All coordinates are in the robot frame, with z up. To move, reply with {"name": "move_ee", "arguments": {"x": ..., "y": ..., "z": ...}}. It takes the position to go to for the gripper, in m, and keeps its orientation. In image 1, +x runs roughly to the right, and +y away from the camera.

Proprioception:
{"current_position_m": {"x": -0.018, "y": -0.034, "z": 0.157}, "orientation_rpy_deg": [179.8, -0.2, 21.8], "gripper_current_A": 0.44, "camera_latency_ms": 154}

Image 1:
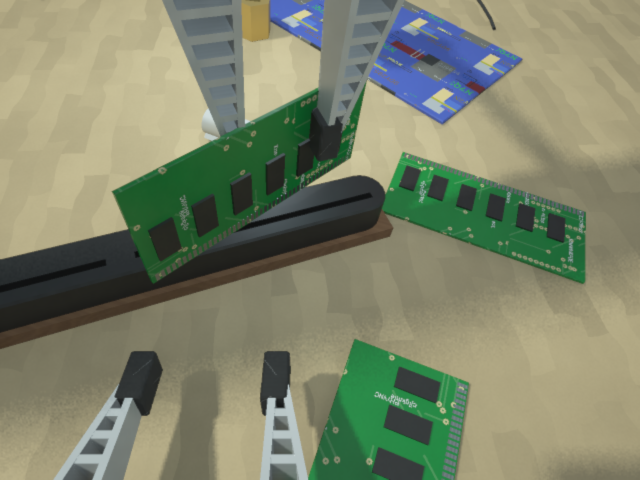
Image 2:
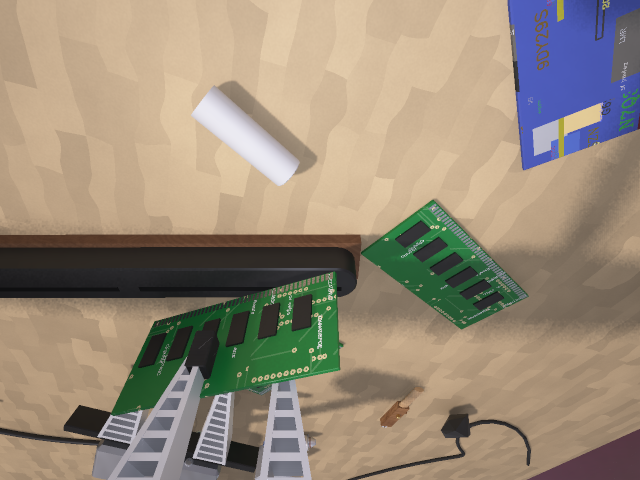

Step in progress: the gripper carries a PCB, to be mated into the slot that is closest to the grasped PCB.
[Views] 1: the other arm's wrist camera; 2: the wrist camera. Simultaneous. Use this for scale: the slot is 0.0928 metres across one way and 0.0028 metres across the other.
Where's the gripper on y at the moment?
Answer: -0.034 m

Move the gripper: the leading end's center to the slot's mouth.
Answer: {"name": "move_ee", "arguments": {"x": -0.018, "y": -0.034, "z": 0.151}}

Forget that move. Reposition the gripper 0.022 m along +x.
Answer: {"name": "move_ee", "arguments": {"x": 0.004, "y": -0.034, "z": 0.157}}
